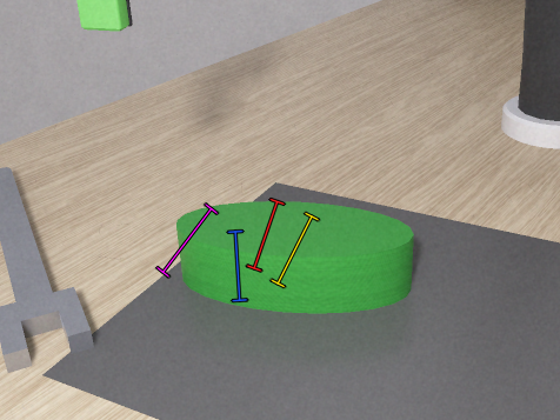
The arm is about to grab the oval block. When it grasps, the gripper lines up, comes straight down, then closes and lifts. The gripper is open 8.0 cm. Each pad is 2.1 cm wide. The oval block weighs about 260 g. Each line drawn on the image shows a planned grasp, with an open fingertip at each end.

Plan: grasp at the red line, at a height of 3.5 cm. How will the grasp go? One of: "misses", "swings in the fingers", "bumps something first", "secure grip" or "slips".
secure grip
